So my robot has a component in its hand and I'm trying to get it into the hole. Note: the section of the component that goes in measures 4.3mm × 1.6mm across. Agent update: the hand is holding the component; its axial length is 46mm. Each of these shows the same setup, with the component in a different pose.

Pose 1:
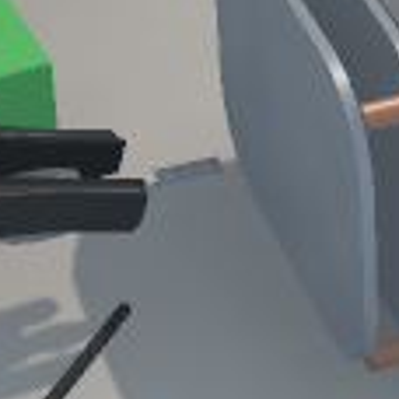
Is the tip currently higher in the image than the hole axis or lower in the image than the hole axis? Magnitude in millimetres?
higher, 1.4 mm
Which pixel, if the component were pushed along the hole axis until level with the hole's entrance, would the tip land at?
[278, 150]

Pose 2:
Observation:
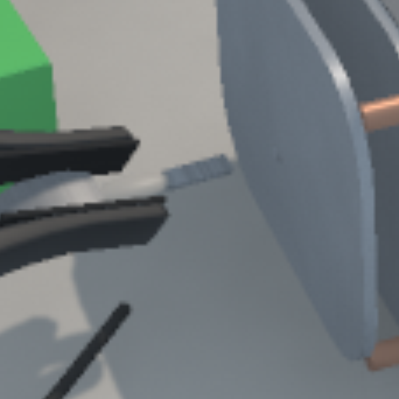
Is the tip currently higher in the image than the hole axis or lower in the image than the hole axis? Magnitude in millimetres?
higher, 1.1 mm
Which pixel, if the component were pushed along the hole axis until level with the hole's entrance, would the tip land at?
[279, 151]

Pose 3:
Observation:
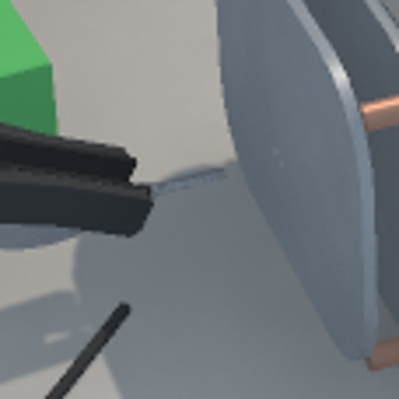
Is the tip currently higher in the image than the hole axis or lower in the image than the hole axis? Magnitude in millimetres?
lower, 0.3 mm
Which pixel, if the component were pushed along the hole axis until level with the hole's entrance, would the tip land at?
[274, 160]

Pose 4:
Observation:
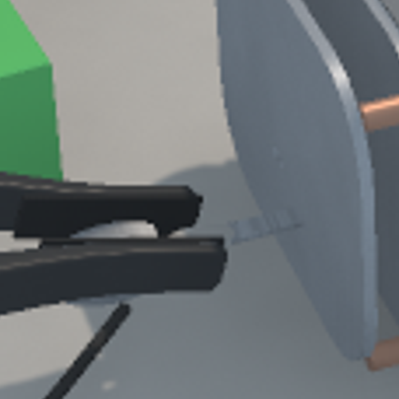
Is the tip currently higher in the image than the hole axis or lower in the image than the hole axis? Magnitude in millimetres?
lower, 11.6 mm
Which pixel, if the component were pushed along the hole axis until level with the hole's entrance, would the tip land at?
[312, 213]

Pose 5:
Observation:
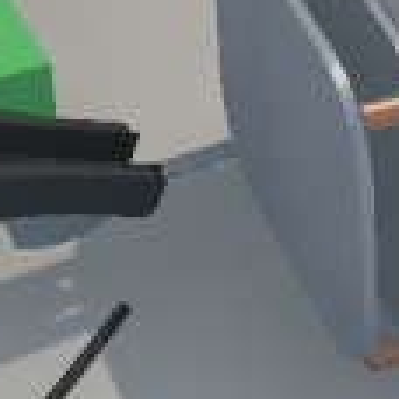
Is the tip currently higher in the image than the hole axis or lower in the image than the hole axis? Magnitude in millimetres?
higher, 4.0 mm
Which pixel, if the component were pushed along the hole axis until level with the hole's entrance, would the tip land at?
[264, 139]

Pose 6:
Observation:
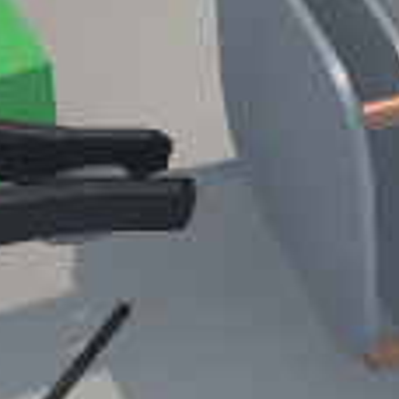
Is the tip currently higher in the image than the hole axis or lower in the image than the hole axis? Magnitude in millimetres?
0.0 mm
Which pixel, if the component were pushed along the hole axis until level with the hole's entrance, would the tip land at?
[278, 157]

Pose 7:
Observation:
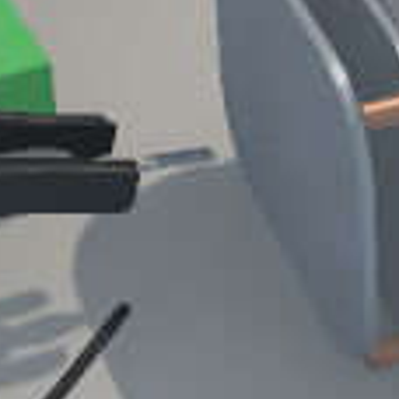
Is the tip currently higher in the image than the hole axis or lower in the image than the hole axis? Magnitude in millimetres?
higher, 3.8 mm
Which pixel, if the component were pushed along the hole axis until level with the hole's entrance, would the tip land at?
[272, 138]

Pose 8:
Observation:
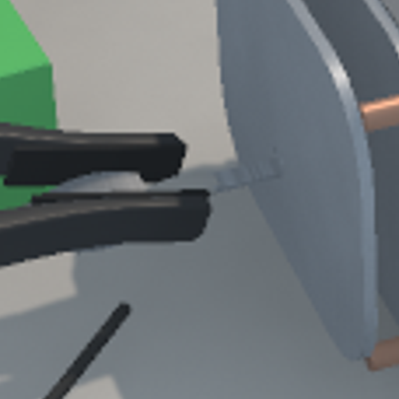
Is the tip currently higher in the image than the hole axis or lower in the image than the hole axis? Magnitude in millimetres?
lower, 1.8 mm
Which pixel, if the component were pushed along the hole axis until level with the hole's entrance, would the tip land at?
[281, 166]
